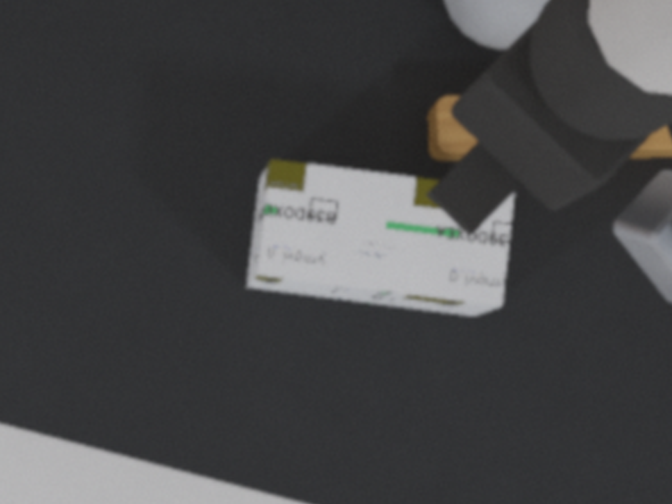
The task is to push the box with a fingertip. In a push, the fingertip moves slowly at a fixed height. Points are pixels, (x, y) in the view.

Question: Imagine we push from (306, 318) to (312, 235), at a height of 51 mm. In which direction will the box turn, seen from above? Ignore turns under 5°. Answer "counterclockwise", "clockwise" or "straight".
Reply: clockwise
